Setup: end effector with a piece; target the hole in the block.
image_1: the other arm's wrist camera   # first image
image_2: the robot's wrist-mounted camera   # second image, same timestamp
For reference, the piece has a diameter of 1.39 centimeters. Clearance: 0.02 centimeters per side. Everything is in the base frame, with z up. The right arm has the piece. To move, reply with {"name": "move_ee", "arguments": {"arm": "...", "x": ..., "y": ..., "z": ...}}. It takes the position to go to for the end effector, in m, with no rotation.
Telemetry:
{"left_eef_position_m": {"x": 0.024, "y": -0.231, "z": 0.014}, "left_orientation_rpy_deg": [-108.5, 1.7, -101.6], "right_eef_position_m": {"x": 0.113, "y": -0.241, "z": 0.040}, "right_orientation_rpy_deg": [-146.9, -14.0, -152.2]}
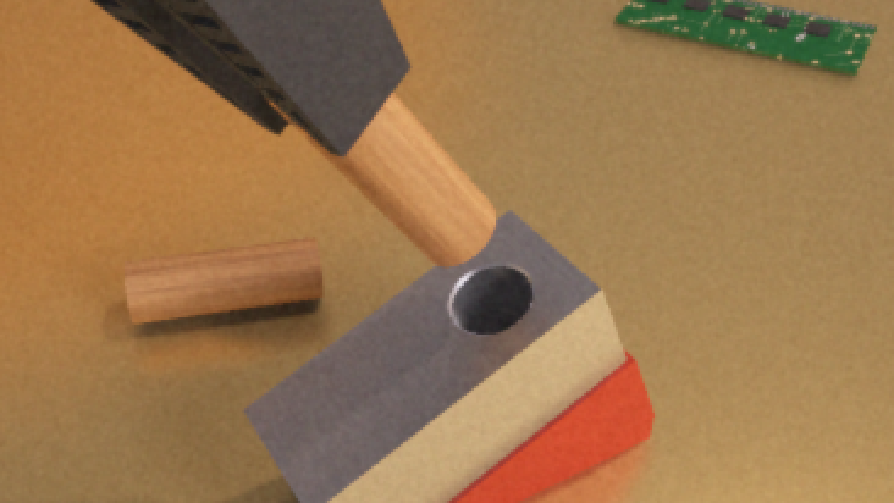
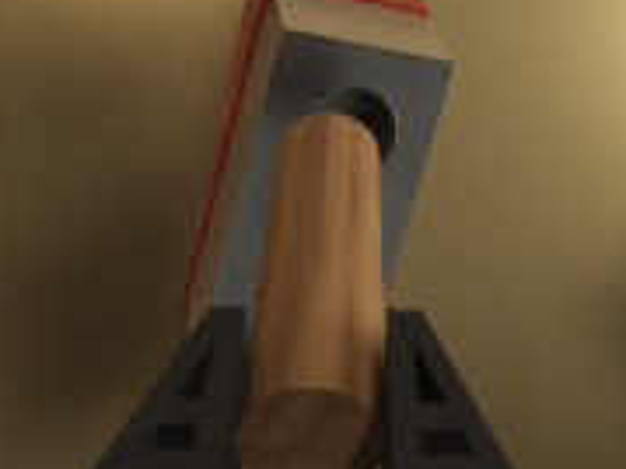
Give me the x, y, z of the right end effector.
{"x": 0.113, "y": -0.241, "z": 0.040}
